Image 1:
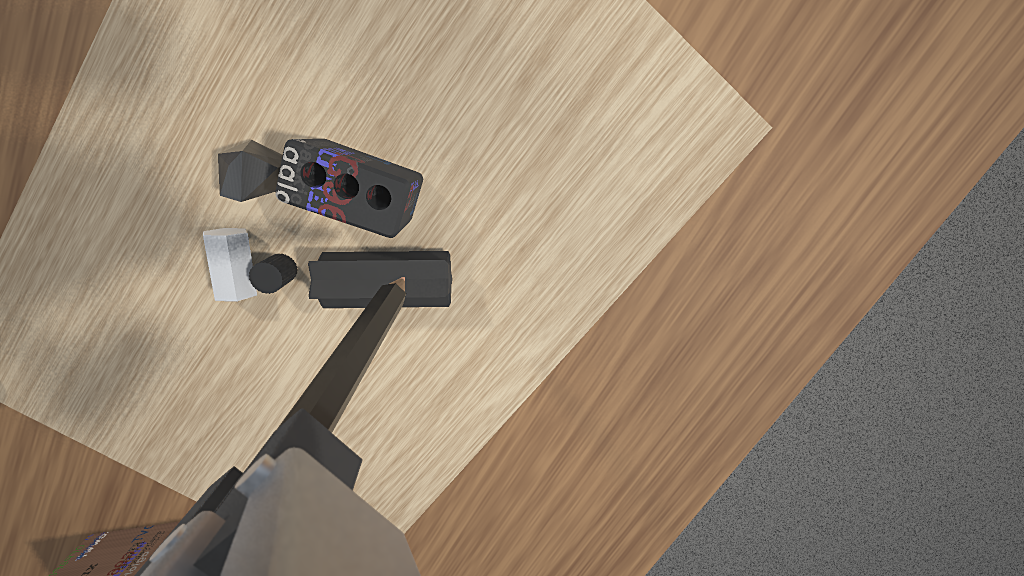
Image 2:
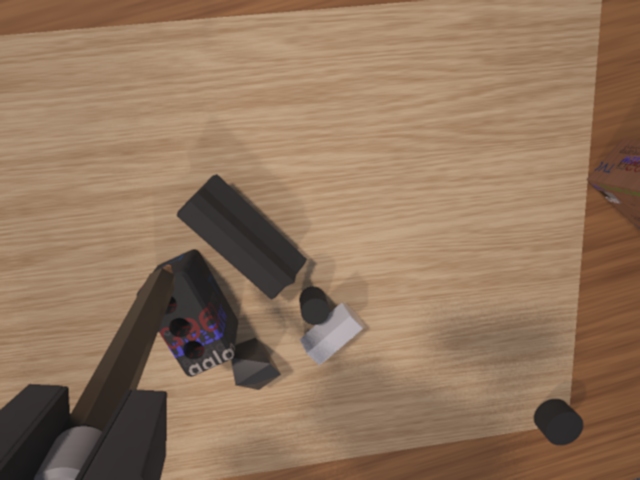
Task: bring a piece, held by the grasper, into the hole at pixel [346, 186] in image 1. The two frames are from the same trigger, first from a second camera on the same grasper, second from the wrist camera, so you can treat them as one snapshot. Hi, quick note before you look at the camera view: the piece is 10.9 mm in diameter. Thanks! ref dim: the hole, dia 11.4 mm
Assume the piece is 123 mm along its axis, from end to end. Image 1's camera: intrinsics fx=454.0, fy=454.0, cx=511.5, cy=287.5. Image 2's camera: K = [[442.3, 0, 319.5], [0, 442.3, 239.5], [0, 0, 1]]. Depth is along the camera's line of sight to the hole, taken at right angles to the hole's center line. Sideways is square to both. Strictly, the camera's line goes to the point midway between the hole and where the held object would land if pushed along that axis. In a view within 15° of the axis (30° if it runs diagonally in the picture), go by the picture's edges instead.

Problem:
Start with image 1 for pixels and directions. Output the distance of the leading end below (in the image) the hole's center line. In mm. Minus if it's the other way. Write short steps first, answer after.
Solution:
Leading end at (403, 278), hole at (346, 186)
Gap along the axis ≈ 29.4 mm
Pushed straight in, it lands at (415, 259)
Its miss has a component of 73.9 px down in the image
Scale that way ≈ 2.16 px/mm
Offset = 73.9 / 2.16 = 34.2 mm
Answer: 34.2

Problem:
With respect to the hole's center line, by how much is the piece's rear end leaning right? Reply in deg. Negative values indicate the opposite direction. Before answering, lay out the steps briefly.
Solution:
Leading end at (403, 278)
50 mm back along its center line: (367, 335)
If it were straight, that would be at (372, 326)
The difference has a component of 6.9 px left
At about 3.26 px/mm, that's 6.9 / 3.26 = 2.1 mm
Its rear end leans asin(2.1 / 50) = 2° that way, so its leading end points right
Answer: -2

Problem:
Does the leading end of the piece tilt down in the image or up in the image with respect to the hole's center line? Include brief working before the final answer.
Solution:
Leading end at (403, 278)
50 mm back along its center line: (367, 335)
If it were straight, that would be at (372, 326)
The difference has a component of 9.2 px down in the image
At about 2.98 px/mm, that's 9.2 / 2.98 = 3.1 mm
Its rear end leans asin(3.1 / 50) = 4° that way, so its leading end points up in the image
Answer: Up
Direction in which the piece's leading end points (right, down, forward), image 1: [0.01, -0.38, 0.93]
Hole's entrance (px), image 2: (179, 327)
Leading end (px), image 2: (169, 266)
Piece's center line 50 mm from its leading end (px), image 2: (146, 314)
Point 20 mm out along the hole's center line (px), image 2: (171, 347)
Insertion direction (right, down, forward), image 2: [-0.10, -0.28, 0.96]
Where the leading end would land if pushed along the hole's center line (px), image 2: (182, 246)
